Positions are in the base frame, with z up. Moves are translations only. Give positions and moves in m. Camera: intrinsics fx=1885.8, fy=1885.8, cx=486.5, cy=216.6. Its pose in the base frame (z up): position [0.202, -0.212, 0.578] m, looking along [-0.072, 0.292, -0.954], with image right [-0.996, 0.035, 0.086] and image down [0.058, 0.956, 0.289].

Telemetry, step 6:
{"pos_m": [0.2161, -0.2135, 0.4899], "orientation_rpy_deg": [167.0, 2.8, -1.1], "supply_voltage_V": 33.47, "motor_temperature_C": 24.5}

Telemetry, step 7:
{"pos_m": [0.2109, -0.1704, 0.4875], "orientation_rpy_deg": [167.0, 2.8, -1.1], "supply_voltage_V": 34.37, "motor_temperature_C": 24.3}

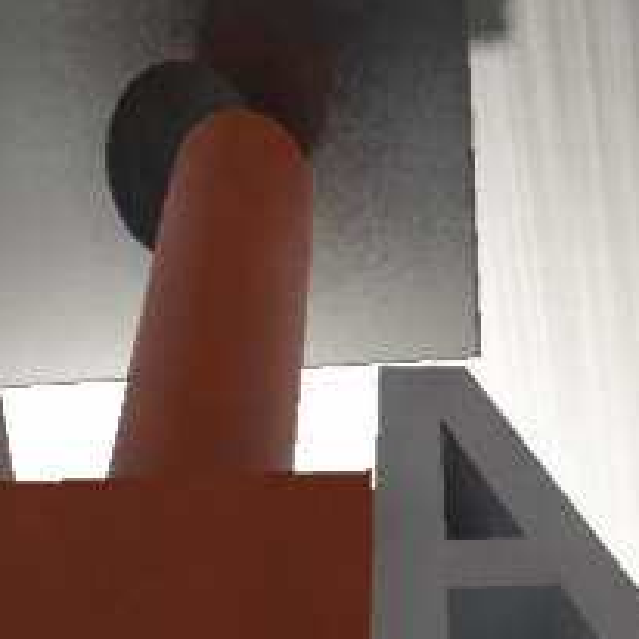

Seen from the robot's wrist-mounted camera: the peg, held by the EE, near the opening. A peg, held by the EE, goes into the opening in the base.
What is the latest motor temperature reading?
24.3 C

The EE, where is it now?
[0.2109, -0.1704, 0.4875]

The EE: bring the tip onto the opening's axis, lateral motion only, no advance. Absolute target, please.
[0.2152, -0.1709, 0.4875]

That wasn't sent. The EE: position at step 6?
[0.2161, -0.2135, 0.4899]
